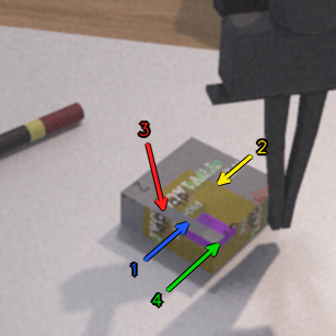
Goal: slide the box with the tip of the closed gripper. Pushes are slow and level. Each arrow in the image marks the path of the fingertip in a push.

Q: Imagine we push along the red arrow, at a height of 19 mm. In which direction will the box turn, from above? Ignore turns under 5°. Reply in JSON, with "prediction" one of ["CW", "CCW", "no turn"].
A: {"prediction": "CCW"}
